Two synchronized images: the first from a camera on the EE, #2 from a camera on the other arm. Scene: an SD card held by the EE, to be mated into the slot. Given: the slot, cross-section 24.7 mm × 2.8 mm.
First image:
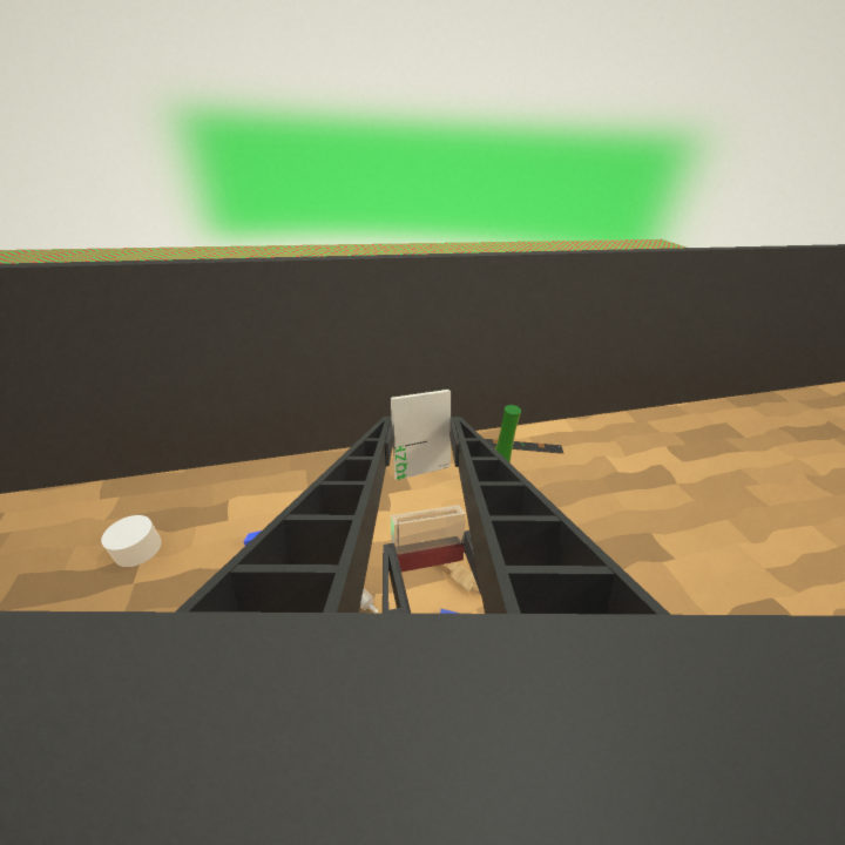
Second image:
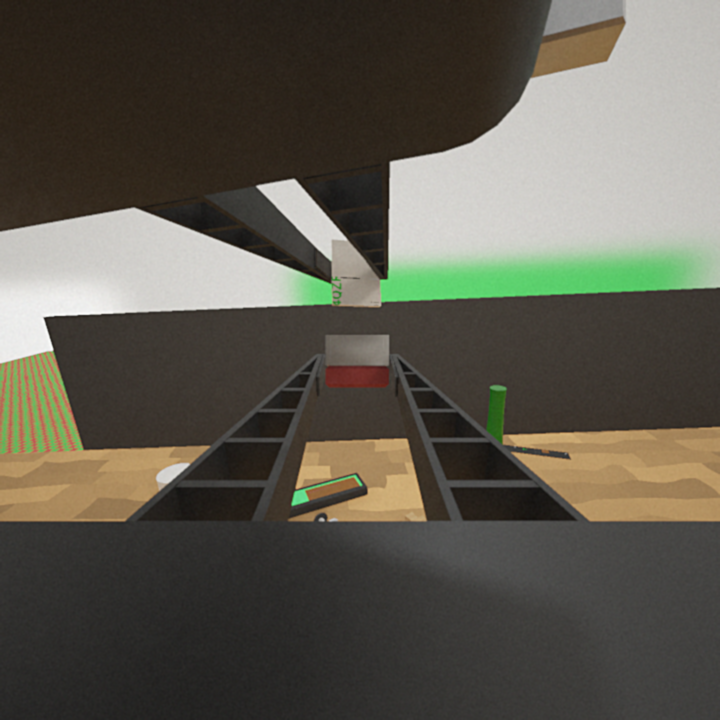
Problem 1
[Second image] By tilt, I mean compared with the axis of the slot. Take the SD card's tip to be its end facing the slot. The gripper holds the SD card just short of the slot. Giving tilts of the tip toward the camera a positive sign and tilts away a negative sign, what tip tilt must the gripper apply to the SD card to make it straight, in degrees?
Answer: -2°

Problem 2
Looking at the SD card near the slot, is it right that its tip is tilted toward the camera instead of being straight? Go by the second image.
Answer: Yes

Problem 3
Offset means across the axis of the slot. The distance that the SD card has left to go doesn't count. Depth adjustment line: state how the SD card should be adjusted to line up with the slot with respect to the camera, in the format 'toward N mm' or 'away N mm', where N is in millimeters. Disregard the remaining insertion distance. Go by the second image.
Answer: toward 6.2 mm

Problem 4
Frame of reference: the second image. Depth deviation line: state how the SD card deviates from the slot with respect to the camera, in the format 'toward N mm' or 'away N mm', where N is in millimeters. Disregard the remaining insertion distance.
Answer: away 6.2 mm

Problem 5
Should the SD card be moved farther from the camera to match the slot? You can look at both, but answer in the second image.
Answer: No
